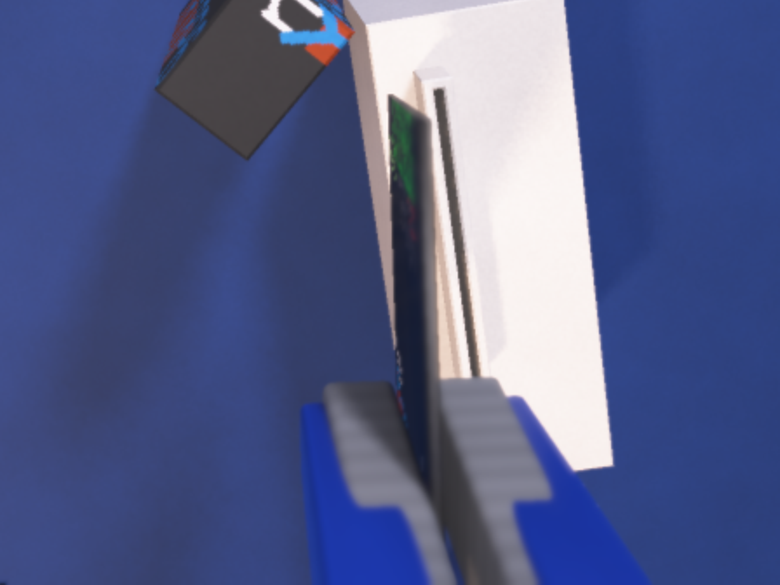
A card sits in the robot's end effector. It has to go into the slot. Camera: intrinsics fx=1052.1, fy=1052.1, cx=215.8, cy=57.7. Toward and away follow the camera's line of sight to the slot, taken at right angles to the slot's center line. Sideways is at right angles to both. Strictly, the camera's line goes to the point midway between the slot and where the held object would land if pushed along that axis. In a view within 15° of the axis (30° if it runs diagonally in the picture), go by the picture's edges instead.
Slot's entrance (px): (459, 243)
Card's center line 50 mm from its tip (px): (412, 361)
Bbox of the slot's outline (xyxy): [434, 92, 482, 386]
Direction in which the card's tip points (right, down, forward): [0.13, 0.01, 0.99]
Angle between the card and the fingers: 18°
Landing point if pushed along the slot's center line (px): (378, 225)

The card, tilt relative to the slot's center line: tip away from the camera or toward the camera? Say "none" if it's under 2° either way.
Away

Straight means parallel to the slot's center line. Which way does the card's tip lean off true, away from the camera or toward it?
Away

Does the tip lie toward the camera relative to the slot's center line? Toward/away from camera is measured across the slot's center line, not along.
Yes

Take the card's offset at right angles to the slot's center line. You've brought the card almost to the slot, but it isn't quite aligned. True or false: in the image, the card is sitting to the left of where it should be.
True

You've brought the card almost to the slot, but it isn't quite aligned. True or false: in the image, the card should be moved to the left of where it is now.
False

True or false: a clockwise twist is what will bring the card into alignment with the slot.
False

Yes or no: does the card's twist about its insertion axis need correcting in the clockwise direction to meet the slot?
No
